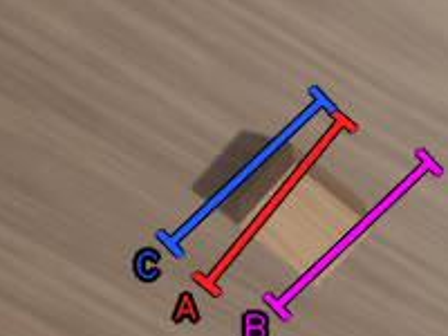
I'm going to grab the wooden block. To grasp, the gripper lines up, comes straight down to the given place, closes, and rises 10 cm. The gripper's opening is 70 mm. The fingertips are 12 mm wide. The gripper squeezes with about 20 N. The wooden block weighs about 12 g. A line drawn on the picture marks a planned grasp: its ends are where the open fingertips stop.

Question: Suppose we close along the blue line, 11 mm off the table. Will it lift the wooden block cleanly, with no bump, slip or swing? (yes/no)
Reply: no
